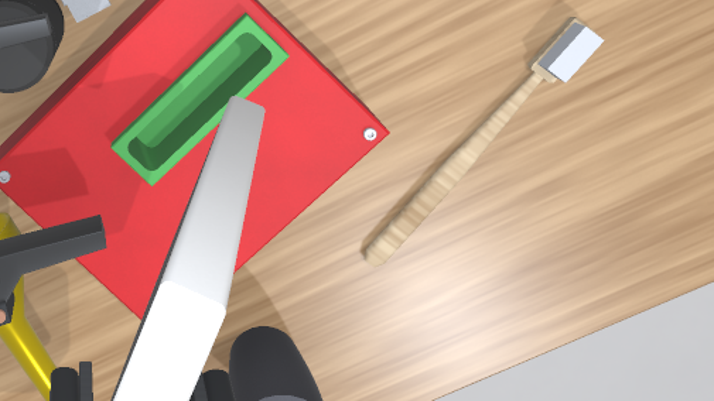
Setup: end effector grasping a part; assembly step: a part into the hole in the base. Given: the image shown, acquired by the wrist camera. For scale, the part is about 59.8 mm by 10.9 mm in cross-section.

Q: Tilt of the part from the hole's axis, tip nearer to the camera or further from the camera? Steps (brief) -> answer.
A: Tip at (212, 189)
50 mm back along its center line: (191, 255)
If it were straight, that would be at (227, 263)
The difference has a component of 12.4 px nearer to the camera
At about 3.81 px/mm, that's 12.4 / 3.81 = 3.3 mm
Its rear end leans asin(3.3 / 50) = 4° that way, so its tip points further from the camera
Answer: Further
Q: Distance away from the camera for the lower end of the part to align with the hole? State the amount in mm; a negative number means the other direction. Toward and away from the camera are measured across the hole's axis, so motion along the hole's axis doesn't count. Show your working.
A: Tip at (212, 189), hole at (198, 103)
Gap along the axis ≈ 61.3 mm
Pushed straight in, it lands at (200, 129)
Its miss has a component of 26.0 px further from the camera
Scale that way ≈ 2.63 px/mm
Offset = 26.0 / 2.63 = 9.9 mm
Answer: -9.9
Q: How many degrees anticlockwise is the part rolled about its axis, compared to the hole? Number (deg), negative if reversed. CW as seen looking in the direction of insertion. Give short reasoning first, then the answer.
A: Across its tip, its midline runs from (195, 182) to (229, 197)
Matched to the hole, that would run from (199, 176) to (225, 202)
So it's rolled about 24° anticlockwise
Answer: 24
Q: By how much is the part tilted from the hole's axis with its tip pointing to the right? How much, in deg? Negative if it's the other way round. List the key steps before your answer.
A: Tip at (212, 189)
50 mm back along its center line: (191, 255)
If it were straight, that would be at (227, 263)
The difference has a component of 33.3 px to the left
At about 4.07 px/mm, that's 33.3 / 4.07 = 8.2 mm
Its rear end leans asin(8.2 / 50) = 9° that way, so its tip points to the right
Answer: 9
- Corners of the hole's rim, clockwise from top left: (123, 148), (247, 28), (276, 56), (151, 174)
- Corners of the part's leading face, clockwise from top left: (231, 93), (266, 107), (194, 282), (161, 267)
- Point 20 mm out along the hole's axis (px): (201, 118)
